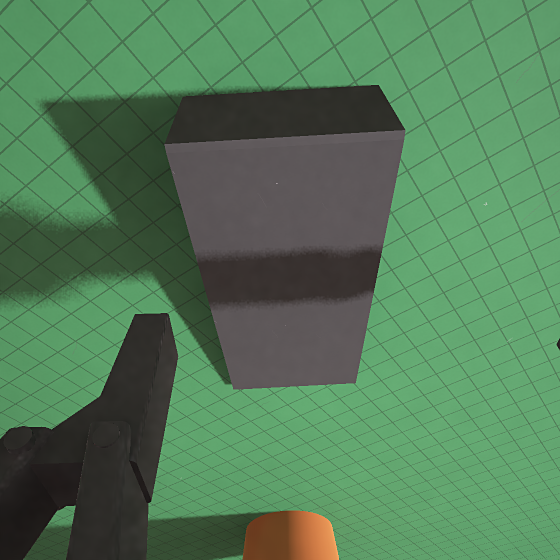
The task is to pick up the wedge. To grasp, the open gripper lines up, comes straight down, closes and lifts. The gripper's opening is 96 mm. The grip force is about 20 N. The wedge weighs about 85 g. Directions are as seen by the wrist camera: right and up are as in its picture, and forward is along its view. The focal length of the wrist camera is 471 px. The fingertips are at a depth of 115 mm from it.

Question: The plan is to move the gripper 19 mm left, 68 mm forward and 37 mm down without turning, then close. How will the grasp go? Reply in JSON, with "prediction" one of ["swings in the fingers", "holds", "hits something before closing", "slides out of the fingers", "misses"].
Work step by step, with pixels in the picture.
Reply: Open fingertips: (163, 411) and (410, 403)
Their height above the table: 14 mm
Way in: clear.
Between the pads: nothing. They close 8 mm short of it.
Answer: {"prediction": "misses"}

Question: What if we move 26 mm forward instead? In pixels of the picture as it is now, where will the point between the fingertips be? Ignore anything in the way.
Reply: (354, 319)

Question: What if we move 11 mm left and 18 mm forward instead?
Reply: (319, 323)

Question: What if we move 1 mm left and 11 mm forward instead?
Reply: (360, 324)
